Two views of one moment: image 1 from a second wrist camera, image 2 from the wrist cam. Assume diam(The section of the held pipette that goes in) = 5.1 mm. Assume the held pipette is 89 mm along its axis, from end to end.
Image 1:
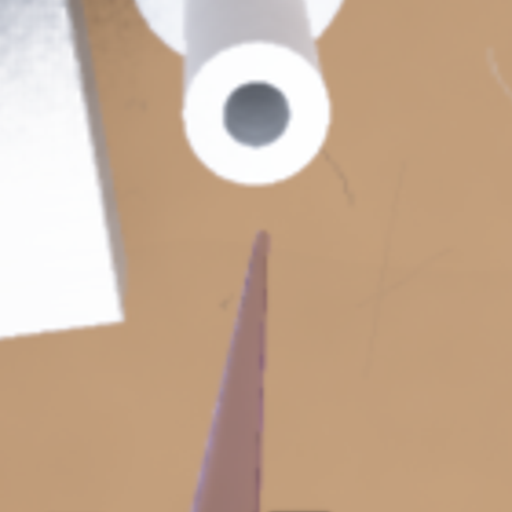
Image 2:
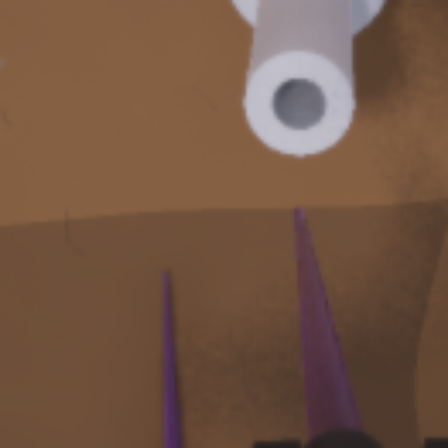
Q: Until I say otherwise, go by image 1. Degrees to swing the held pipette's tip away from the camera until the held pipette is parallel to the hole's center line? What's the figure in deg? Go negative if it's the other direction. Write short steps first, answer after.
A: Tip at [262, 235]
30 mm back along its center line: [239, 408]
If it were straight, that would be at [278, 393]
The difference has a component of 11.0 px away from the camera
At about 12.55 px/mm, that's 11.0 / 12.55 = 0.9 mm
Its tail end leans asin(0.9 / 30) = 2° that way, so its tip points towards the camera
So: +2
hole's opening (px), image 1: [256, 114]
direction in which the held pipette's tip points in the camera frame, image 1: [0.09, -0.55, 0.83]
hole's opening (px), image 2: [299, 104]
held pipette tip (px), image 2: [298, 211]
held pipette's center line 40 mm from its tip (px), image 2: [328, 389]
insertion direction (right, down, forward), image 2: [-0.01, -0.58, 0.81]
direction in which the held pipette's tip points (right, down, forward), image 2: [-0.10, -0.55, 0.83]
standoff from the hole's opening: 30.9 mm
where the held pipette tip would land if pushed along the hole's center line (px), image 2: [304, 103]
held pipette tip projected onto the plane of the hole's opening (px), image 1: [250, 115]
